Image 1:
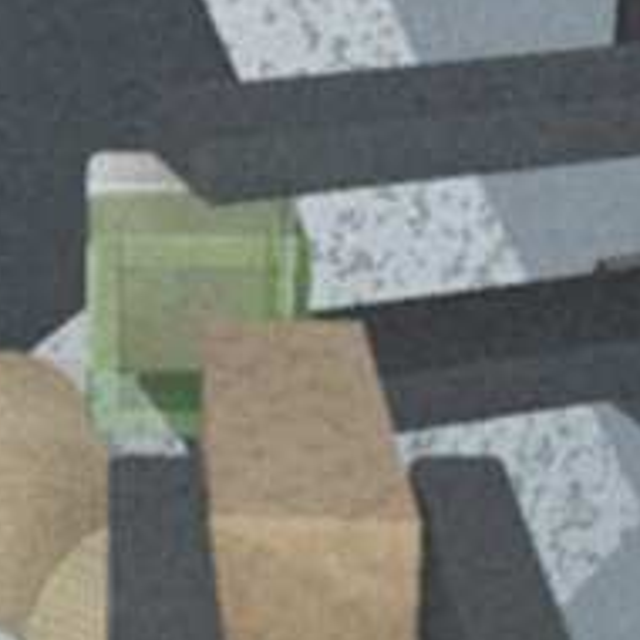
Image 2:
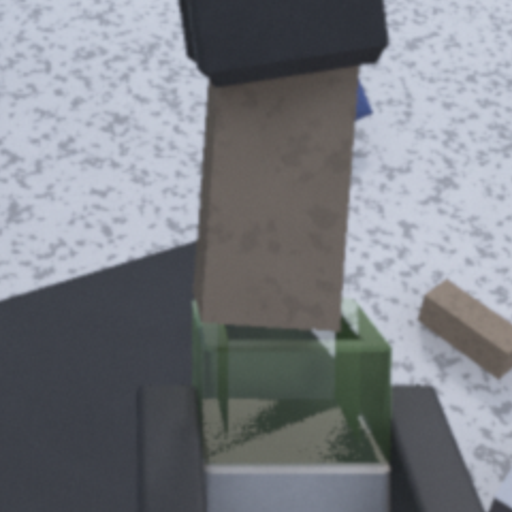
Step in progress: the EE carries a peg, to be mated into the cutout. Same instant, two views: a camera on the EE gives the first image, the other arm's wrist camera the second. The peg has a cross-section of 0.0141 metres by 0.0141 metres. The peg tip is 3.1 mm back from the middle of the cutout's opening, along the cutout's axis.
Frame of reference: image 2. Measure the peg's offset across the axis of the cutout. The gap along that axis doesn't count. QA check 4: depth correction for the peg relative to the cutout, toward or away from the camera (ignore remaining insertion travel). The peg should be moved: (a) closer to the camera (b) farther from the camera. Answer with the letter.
b

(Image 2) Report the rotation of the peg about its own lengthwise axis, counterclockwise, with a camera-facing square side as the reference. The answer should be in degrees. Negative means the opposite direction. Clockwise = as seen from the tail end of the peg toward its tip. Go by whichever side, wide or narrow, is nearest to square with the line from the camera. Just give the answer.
8

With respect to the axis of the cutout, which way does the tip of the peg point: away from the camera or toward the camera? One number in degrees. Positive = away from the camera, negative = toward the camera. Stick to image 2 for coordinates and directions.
-3

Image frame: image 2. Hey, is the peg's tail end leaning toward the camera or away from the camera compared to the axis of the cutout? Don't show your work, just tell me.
away
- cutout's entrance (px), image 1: [198, 341]
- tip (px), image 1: [279, 393]
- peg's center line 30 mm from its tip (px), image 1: [304, 559]
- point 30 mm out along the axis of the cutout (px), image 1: [222, 516]
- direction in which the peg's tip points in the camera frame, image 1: [0.10, -0.19, 0.98]
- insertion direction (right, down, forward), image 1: [0.05, -0.25, 0.97]
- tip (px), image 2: [261, 311]
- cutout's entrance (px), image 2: [285, 319]
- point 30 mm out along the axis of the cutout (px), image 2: [288, 60]
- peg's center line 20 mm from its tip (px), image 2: [275, 127]
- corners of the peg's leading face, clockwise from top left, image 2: [193, 292], [315, 300], [339, 331], [201, 322]
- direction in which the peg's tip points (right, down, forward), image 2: [-0.07, 1.00, 0.03]
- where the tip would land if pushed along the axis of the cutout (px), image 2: [261, 339]
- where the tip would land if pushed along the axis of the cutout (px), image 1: [276, 377]

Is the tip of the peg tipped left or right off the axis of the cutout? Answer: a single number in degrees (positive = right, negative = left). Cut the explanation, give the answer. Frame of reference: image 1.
2
